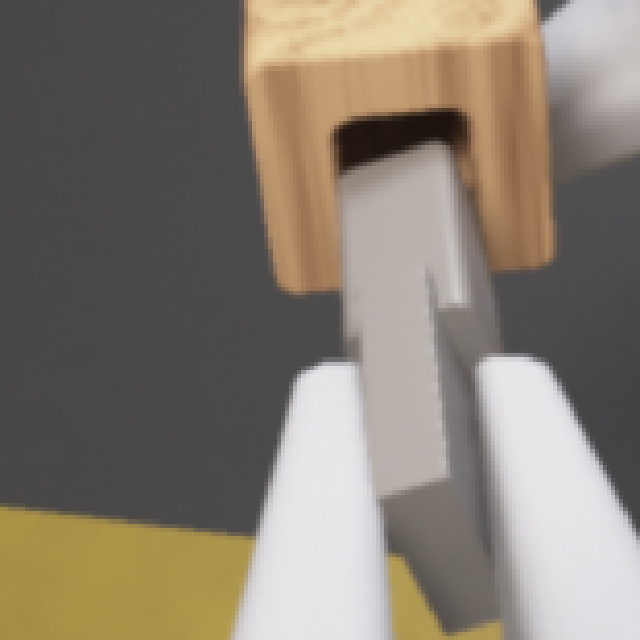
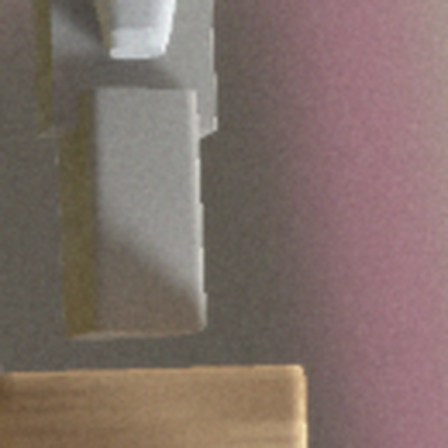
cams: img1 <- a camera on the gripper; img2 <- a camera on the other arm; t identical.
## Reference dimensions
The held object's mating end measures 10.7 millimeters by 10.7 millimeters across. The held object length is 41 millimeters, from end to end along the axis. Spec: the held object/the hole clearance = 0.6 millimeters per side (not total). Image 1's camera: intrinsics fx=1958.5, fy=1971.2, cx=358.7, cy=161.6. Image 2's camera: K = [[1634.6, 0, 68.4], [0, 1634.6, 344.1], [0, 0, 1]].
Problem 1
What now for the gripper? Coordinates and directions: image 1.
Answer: Twist the held object 15 deg clockwise, as seen from its rear end. Then guide it straight in.

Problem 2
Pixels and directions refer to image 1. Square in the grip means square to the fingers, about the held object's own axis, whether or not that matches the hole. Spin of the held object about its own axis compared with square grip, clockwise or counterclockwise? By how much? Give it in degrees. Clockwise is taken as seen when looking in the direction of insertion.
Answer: Counterclockwise, 21 deg
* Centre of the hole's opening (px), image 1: [406, 171]
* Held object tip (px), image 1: [409, 200]
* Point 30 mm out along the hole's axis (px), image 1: [431, 407]
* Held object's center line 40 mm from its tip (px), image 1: [445, 548]
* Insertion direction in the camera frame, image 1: [-0.05, -0.59, 0.80]
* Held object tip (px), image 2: [133, 334]
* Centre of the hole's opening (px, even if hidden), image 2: [139, 374]
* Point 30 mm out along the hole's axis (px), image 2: [129, 44]
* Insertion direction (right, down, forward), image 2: [0.03, 1.00, -0.05]
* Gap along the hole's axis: 3.6 mm
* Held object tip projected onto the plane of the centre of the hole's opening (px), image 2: [134, 374]
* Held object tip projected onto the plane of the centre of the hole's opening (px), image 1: [406, 176]

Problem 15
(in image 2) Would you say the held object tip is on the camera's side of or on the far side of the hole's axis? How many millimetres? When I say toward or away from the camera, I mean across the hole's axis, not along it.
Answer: Camera's side, 0.1 mm

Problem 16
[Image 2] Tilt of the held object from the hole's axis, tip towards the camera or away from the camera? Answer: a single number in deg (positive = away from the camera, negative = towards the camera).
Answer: 0
